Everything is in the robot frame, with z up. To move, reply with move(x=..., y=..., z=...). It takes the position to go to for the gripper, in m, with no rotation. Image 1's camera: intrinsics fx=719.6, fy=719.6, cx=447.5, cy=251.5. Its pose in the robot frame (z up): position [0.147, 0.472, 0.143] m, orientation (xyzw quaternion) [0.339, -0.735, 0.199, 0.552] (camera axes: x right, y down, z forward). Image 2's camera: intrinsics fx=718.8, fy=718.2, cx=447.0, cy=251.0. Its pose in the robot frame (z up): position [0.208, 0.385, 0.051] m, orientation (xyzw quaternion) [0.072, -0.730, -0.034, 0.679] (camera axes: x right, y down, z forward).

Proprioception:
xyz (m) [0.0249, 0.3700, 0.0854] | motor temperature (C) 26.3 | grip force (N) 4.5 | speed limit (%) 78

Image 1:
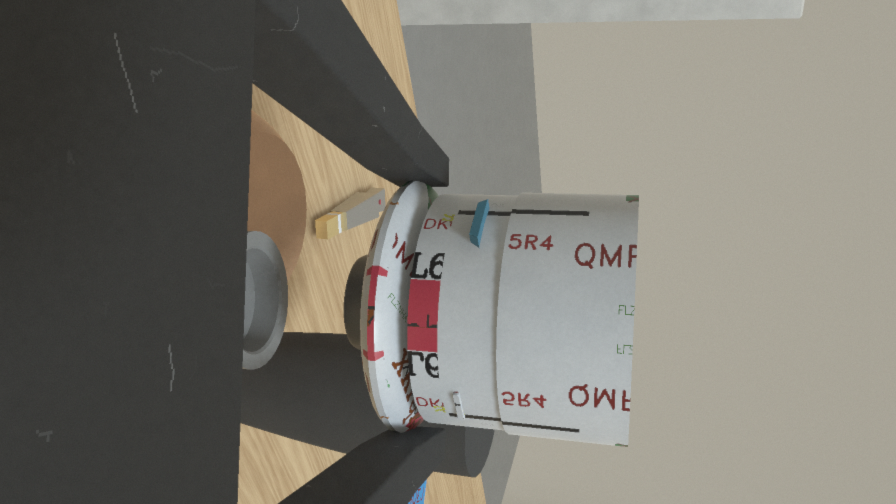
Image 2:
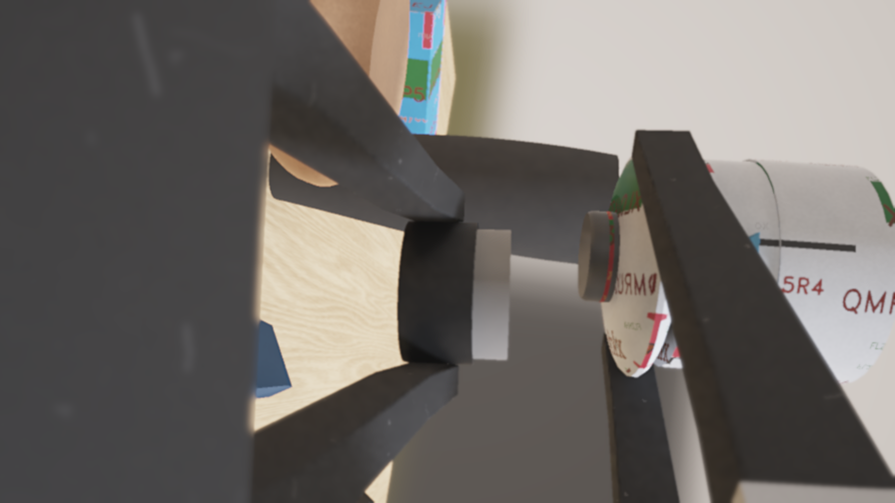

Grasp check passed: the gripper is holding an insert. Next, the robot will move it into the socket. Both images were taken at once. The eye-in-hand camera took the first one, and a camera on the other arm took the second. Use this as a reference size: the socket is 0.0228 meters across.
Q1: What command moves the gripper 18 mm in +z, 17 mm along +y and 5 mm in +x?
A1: move(x=0.0299, y=0.3870, z=0.1034)

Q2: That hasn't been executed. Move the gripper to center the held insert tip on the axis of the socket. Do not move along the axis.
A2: move(x=0.0369, y=0.3804, z=0.0865)
